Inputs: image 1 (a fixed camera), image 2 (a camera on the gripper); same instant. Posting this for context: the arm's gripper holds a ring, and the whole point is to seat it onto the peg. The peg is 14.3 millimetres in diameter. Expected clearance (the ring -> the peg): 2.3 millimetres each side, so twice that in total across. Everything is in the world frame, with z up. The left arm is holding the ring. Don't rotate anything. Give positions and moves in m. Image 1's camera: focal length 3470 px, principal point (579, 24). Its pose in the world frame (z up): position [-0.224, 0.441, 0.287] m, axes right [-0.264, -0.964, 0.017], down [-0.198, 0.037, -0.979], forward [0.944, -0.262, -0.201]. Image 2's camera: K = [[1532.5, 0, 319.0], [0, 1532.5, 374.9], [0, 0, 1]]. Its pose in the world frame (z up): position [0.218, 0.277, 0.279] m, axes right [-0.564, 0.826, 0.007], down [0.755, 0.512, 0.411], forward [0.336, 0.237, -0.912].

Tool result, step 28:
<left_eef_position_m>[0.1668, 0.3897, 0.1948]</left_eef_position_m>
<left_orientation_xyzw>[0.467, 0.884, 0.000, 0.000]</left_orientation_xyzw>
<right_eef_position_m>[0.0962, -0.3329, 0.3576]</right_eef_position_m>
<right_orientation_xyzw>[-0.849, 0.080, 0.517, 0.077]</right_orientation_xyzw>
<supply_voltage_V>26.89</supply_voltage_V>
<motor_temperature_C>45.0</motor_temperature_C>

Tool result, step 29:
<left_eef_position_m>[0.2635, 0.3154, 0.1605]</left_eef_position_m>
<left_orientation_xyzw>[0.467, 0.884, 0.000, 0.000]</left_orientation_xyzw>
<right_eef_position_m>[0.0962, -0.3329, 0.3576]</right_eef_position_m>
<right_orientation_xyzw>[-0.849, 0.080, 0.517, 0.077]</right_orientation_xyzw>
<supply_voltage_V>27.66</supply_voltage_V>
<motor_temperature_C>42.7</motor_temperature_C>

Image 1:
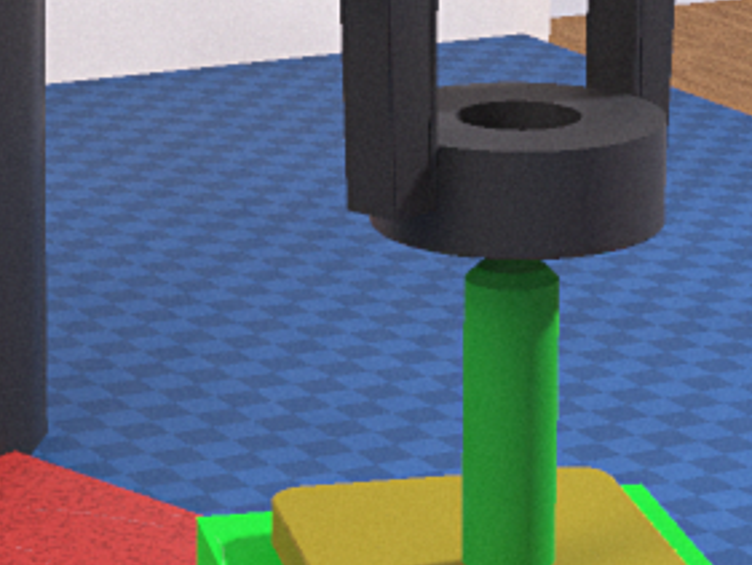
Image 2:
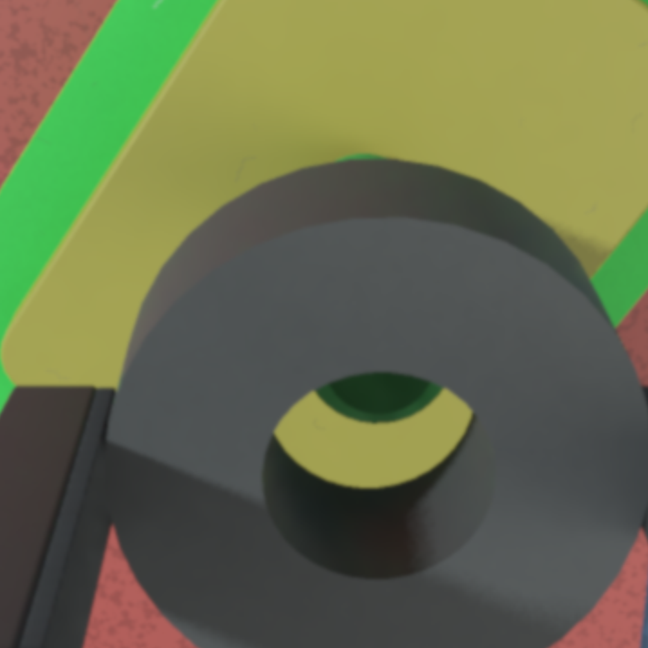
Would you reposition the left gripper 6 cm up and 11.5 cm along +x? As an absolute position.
[0.3785, 0.3154, 0.2205]

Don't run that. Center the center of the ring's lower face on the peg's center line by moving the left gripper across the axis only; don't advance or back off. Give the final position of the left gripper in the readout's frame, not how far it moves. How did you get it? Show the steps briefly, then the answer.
Now at [0.2635, 0.3154, 0.1605]
Move by [-0.0007, 0.0009, 0.0000]
x: 0.2635 - 0.0007 = 0.2628
y: 0.3154 + 0.0009 = 0.3163
z: 0.1605 + 0.0000 = 0.1605
Final answer: [0.2628, 0.3163, 0.1605]
